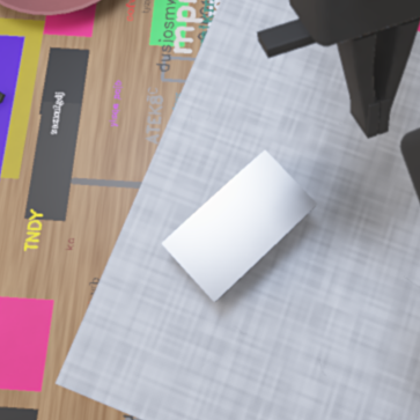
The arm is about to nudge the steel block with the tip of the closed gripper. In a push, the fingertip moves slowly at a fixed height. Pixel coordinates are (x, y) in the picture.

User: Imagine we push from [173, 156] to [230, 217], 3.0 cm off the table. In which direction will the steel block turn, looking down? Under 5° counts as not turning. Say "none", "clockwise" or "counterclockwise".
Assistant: none
